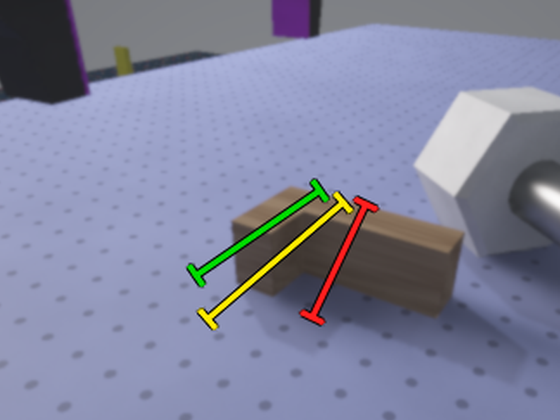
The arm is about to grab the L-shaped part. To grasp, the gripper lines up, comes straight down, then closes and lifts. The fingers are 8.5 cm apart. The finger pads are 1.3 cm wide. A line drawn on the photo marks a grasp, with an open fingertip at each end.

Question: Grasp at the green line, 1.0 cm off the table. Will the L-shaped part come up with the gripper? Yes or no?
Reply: No
